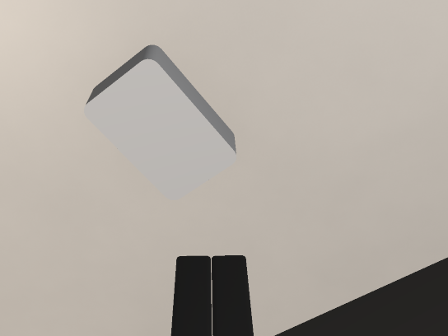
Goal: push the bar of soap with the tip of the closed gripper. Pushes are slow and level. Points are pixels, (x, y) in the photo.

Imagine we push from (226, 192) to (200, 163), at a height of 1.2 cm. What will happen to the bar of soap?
It slides along with almost no turn.
